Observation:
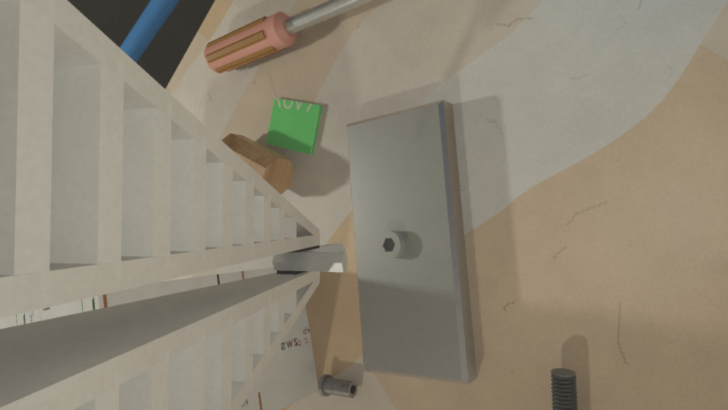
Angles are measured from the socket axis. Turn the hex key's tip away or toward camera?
toward
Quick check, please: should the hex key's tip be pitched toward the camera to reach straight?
Yes
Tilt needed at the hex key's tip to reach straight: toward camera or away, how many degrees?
Toward, 20°
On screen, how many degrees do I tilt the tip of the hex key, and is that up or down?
2°, down
